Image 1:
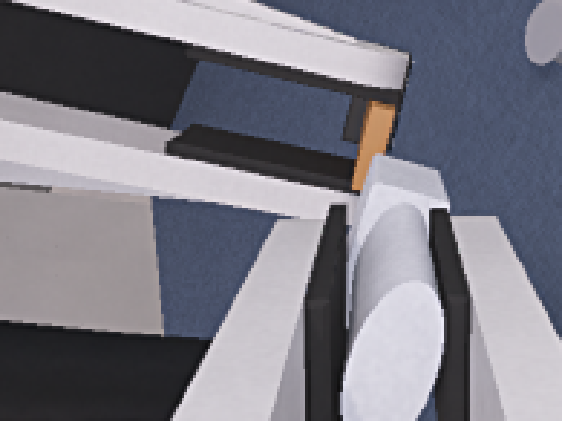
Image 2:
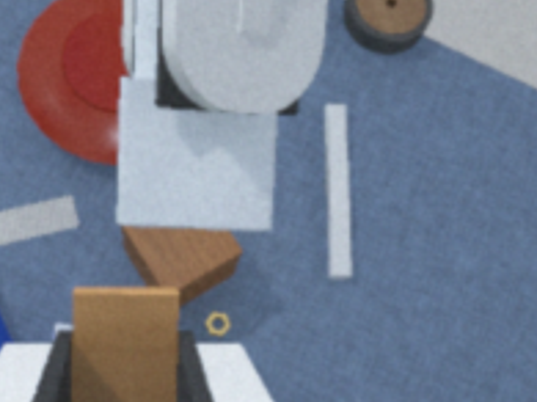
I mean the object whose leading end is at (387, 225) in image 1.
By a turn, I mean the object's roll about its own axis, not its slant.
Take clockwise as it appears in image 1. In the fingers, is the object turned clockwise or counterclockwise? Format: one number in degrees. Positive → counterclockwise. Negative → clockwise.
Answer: -17
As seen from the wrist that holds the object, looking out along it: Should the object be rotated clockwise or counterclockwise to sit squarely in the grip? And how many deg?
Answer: Counterclockwise, 17 degrees
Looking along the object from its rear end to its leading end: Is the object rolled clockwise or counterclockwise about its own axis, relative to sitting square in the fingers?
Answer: Clockwise
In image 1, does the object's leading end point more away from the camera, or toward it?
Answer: Away
